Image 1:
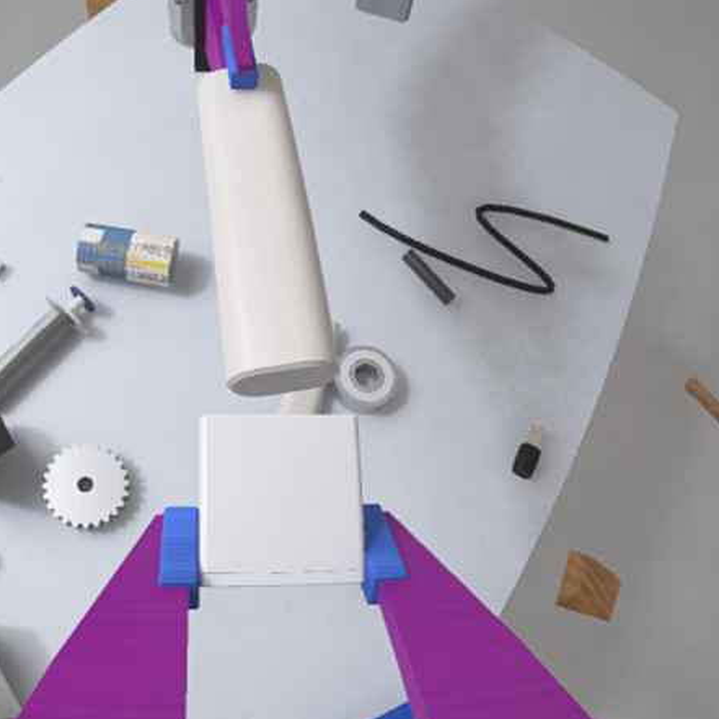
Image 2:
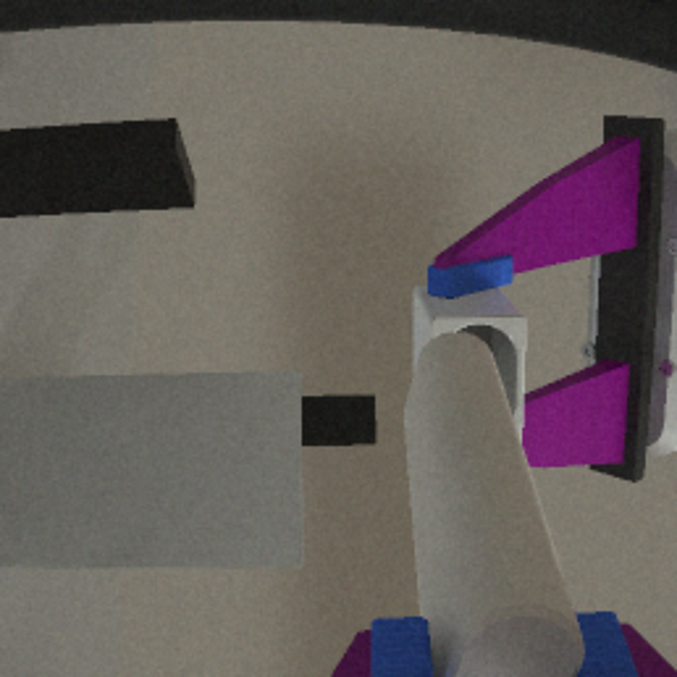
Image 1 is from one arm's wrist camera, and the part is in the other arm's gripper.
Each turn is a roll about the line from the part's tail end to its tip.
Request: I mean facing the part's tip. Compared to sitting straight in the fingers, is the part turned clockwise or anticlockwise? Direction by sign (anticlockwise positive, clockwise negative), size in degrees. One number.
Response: 14.1

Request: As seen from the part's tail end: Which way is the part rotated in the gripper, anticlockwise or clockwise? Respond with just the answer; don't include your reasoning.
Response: clockwise

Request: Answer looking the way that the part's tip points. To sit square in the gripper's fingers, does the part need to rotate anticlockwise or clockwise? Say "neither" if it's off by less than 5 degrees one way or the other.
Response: anticlockwise
